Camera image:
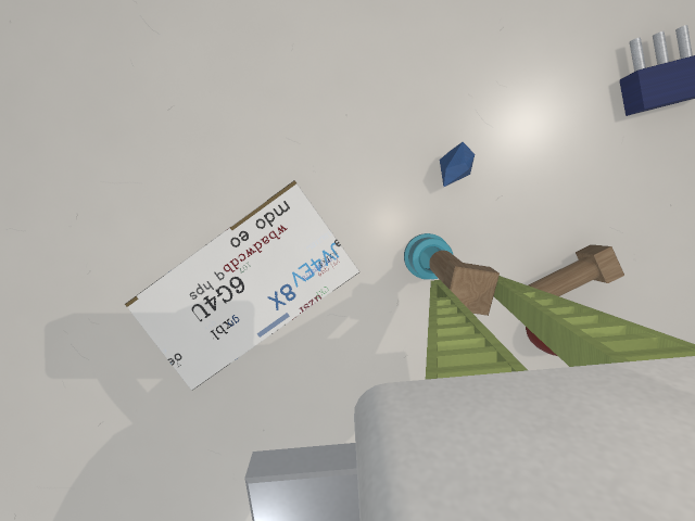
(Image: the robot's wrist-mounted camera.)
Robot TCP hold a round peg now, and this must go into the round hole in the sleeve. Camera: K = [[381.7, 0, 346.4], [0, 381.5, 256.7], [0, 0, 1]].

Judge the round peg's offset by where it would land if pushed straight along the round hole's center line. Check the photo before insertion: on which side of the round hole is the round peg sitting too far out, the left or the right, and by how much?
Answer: The right, 1.5 mm
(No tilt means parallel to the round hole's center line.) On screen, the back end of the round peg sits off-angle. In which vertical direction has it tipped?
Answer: Down
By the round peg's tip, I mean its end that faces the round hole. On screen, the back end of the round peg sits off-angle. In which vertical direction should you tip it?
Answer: Up
